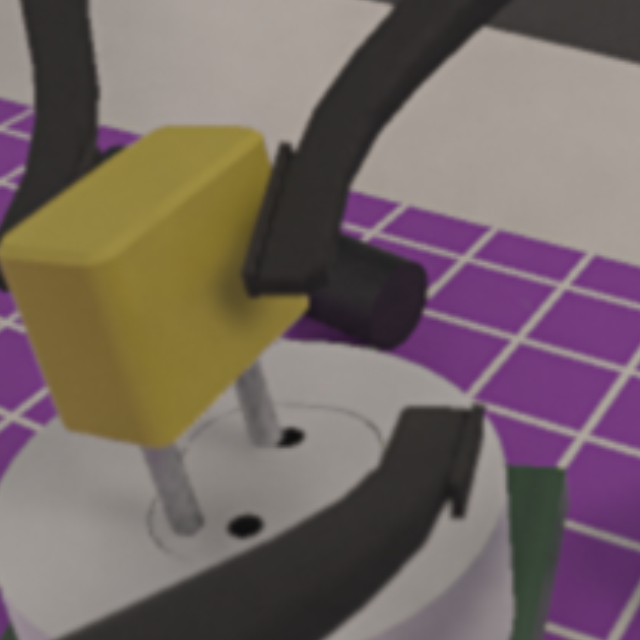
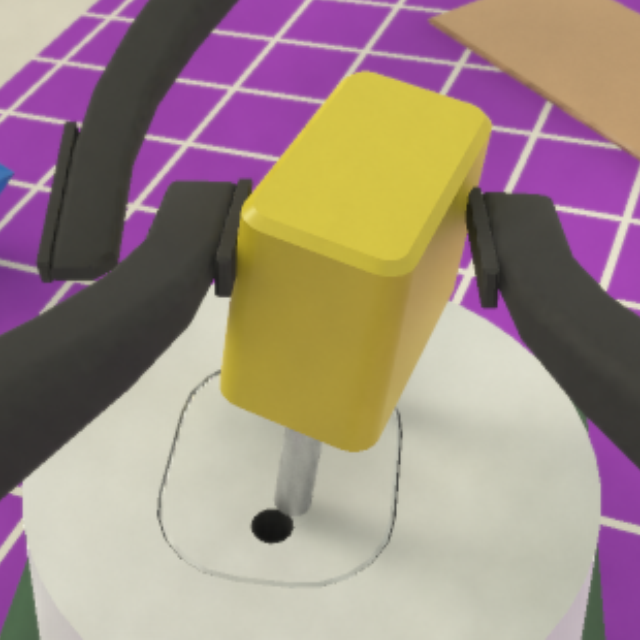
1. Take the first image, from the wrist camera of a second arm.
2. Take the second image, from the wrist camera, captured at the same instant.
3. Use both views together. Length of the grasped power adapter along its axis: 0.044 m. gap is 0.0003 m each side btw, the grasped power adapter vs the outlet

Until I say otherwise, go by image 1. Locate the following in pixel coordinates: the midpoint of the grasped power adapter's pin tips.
[229, 483]

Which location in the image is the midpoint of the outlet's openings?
[267, 480]

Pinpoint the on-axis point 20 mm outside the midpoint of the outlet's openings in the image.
[244, 353]

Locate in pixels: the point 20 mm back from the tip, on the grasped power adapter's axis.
[186, 355]

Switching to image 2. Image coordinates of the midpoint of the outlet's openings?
[283, 462]

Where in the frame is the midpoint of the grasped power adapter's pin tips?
[322, 448]

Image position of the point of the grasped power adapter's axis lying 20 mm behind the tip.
[345, 325]

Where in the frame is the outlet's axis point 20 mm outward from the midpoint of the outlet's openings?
[283, 337]

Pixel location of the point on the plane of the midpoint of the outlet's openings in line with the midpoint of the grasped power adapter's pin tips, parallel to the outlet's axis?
[322, 452]

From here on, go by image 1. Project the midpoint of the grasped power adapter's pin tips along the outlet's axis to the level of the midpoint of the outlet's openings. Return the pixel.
[230, 487]

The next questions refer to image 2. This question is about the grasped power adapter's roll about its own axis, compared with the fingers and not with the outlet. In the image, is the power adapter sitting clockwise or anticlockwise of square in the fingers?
clockwise

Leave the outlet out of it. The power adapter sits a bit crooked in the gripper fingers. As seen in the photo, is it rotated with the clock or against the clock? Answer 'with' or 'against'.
with

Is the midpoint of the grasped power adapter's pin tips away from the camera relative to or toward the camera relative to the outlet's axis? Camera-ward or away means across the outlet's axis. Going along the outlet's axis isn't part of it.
Away

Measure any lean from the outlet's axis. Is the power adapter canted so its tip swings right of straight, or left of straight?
Left

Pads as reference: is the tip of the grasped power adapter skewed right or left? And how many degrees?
7° left

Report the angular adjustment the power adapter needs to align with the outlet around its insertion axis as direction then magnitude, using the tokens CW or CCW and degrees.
CCW 16

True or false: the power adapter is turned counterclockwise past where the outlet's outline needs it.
False

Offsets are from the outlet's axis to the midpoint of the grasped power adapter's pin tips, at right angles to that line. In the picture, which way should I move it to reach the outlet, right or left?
left

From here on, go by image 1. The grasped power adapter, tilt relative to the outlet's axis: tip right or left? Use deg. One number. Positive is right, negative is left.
6
